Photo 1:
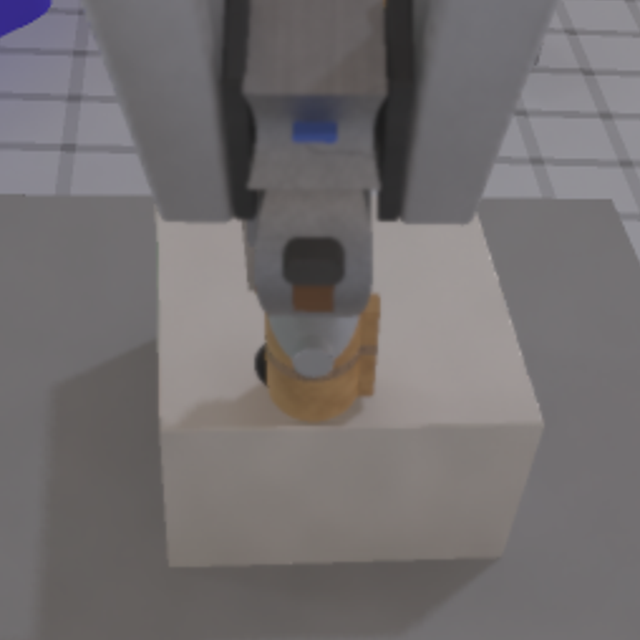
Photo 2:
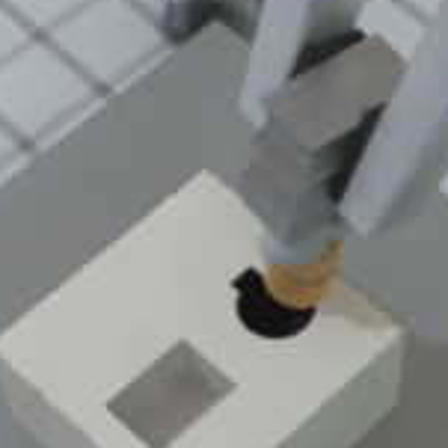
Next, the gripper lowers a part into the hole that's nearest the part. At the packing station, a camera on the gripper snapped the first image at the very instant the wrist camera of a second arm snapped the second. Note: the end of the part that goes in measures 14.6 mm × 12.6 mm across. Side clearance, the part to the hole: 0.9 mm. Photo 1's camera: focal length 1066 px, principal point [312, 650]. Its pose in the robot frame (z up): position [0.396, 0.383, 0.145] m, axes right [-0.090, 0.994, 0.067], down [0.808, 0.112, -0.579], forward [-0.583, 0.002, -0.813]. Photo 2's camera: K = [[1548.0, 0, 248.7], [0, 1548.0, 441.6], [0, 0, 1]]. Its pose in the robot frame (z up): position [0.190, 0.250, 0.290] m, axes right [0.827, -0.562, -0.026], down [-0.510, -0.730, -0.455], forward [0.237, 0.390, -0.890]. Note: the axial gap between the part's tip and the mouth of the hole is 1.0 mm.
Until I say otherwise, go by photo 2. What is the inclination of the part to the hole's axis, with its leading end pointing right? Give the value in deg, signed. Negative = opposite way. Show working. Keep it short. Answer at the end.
Leading end at [297, 281]
50 mm back along its center line: [342, 100]
If it were straight, that would be at [298, 108]
The difference has a component of 44.4 px right
At about 6.33 px/mm, that's 44.4 / 6.33 = 7.0 mm
Its top leans asin(7.0 / 50) = 8° that way, so its leading end points left
Final answer: -8

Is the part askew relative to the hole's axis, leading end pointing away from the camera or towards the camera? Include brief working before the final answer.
Leading end at [297, 281]
50 mm back along its center line: [342, 100]
If it were straight, that would be at [298, 108]
The difference has a component of 8.9 px away from the camera
At about 5.0 px/mm, that's 8.9 / 5.0 = 1.8 mm
Its top leans asin(1.8 / 50) = 2° that way, so its leading end points towards the camera
Final answer: towards

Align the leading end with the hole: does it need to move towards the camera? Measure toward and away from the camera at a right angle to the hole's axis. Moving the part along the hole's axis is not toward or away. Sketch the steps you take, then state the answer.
Photo 2: leading end at [297, 281], hole at [275, 304]
Photo 1: leading end at [313, 387], hole at [306, 365]
Let g be the gap along the axis, d the offset away from photo 2's camera, and s the offset to the right in photo 2
s ≈ 4.0 mm
In photo 2 it looks 4.2 mm out along the axis: 0.53 g + 0.85 d - 0.01 s = 4.2
In photo 1 it looks -3.0 mm out along the axis: 0.77 g - 0.38 d - 0.51 s = -3.0
Solving: g = 0.9 mm, d = 4.4 mm
Final answer: yes

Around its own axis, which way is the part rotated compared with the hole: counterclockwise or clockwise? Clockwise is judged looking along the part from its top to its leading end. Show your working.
Across its leading end, its midline runs from [273, 256] to [321, 307]
Matched to the hole, that would run from [271, 258] to [324, 305]
So it's rolled about 6° clockwise
Final answer: clockwise
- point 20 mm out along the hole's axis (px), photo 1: [316, 239]
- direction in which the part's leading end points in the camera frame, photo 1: [0.00, 0.47, 0.88]
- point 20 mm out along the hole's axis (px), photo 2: [274, 243]
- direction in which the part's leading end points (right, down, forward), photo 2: [-0.11, 0.48, 0.87]
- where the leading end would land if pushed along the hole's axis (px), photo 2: [297, 284]
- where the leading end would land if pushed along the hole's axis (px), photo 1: [312, 393]
